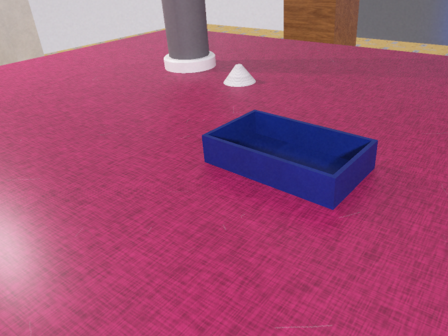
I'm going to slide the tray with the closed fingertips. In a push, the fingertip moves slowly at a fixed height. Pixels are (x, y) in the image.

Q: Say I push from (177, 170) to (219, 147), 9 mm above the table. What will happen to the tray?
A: It slides, and turns clockwise by about 15° (seen from above).

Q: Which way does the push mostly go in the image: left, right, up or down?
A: right
